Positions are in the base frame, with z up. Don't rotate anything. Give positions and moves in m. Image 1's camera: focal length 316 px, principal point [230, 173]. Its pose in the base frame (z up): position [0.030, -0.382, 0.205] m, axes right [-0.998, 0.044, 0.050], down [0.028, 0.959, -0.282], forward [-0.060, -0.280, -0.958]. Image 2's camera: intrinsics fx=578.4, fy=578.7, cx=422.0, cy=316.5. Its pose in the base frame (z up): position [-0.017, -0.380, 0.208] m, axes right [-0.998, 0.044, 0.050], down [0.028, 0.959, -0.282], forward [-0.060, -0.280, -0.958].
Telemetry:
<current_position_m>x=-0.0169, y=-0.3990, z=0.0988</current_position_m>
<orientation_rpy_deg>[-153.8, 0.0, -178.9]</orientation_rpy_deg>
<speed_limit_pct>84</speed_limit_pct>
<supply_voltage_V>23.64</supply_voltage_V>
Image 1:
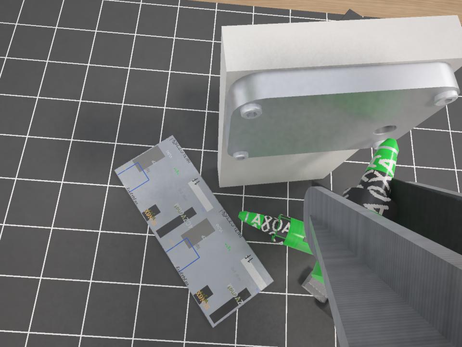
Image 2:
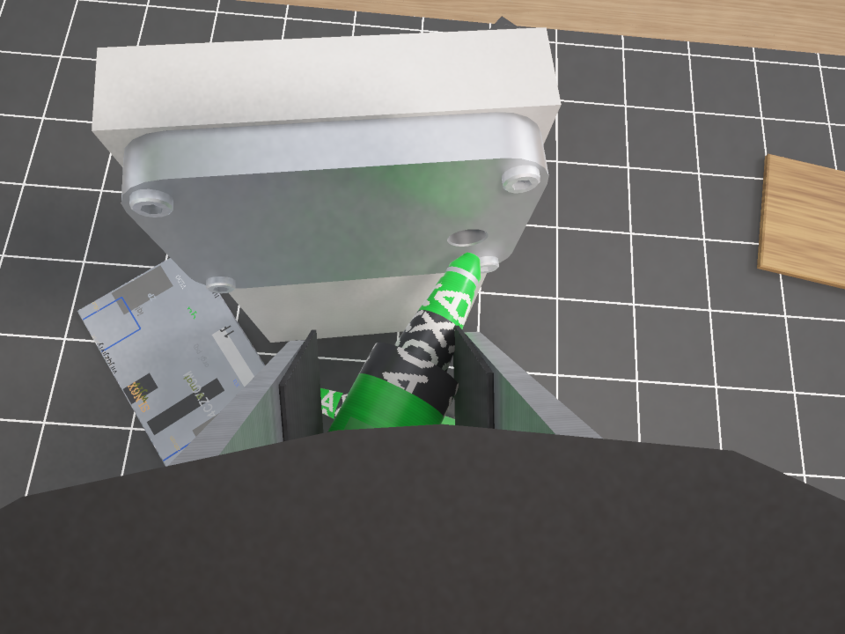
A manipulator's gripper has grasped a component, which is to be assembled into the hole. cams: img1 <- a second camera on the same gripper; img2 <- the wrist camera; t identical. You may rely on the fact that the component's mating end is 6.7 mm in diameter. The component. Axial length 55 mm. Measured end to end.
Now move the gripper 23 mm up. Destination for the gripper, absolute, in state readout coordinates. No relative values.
x=-0.0169, y=-0.3990, z=0.1218

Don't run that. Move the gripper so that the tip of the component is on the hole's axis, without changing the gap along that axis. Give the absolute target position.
x=-0.0169, y=-0.3990, z=0.0967

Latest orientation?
[-153.8, 0.0, -178.9]
